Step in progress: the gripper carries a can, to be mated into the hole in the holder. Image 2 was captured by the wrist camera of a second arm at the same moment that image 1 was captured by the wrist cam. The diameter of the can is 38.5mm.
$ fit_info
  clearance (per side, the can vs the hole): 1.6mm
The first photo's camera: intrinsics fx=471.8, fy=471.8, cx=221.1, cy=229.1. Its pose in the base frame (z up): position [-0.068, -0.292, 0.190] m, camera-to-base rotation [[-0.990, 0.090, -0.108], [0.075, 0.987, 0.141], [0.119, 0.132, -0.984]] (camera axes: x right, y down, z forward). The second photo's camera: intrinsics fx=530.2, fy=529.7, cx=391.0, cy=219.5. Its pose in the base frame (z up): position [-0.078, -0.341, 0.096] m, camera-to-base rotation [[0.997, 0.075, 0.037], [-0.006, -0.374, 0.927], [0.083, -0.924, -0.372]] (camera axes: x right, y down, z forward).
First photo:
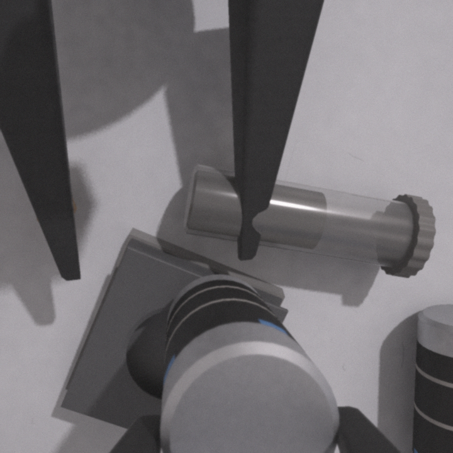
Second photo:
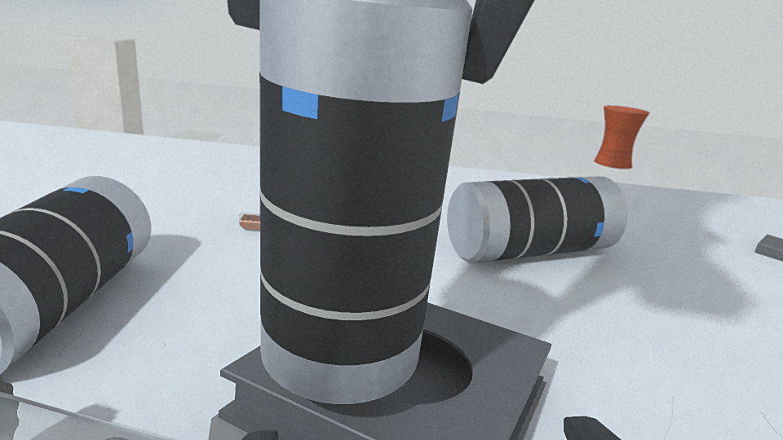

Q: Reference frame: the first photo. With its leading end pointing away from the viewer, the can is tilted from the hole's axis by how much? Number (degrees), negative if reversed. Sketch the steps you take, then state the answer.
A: If it were straight, the can would be seen about 25° from end-on
It's seen about 17° from end-on
Its back end leans 25 - 17 = 8° toward the viewer, so its leading end points away from the viewer
Answer: 8

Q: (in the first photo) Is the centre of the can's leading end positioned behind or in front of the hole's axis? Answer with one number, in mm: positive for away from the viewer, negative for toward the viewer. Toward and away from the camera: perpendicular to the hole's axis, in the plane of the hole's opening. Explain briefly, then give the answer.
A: The first photo: leading end at [217, 322], hole at [177, 357]
The second photo: leading end at [340, 352], hole at [401, 354]
Let g be the gap along the axis, d the offset away from the first photo's camera, and s the offset to the right in the first photo
s ≈ 16.8 mm
In the first photo it looks -13.1 mm out along the axis: 0.47 g + 0.88 d - 0.08 s = -13.1
In the second photo it looks -2.0 mm out along the axis: 0.86 g + 0.51 d - 0.05 s = -2.0
Solving: g = 9.6 mm, d = -18.5 mm
Answer: -18.5

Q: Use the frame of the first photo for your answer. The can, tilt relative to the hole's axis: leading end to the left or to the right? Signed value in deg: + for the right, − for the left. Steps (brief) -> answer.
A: Leading end at [217, 322]
50 mm back along its center line: [233, 372]
If it were straight, that would be at [229, 396]
The difference has a component of 4.6 px to the right
At about 3.55 px/mm, that's 4.6 / 3.55 = 1.3 mm
Its back end leans asin(1.3 / 50) = 1° that way, so its leading end points to the left
Answer: -1

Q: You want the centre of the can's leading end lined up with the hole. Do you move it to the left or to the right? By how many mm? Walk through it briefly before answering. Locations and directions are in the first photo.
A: Leading end at [217, 322], hole at [177, 357]
Gap along the axis ≈ 9.5 mm
Pushed straight in, it lands at [215, 313]
Its miss has a component of 41.2 px to the right
Scale that way ≈ 2.46 px/mm
Offset = 41.2 / 2.46 = 16.7 mm
Answer: Left, 16.7 mm

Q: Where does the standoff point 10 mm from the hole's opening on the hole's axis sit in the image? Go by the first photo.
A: [176, 370]

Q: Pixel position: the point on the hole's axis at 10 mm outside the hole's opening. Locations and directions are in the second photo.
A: [406, 323]

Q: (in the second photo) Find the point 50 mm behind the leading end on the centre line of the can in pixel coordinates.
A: [355, 162]

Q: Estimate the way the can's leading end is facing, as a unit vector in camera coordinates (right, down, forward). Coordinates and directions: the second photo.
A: [-0.10, 0.90, 0.42]

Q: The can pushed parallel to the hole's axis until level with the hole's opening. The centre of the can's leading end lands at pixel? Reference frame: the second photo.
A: [336, 385]

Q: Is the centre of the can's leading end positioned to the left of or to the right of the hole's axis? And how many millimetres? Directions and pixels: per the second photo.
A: Left, 16.2 mm

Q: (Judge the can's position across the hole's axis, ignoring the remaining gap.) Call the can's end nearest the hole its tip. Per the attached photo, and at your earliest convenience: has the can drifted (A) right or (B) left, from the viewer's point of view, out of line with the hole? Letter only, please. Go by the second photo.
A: B
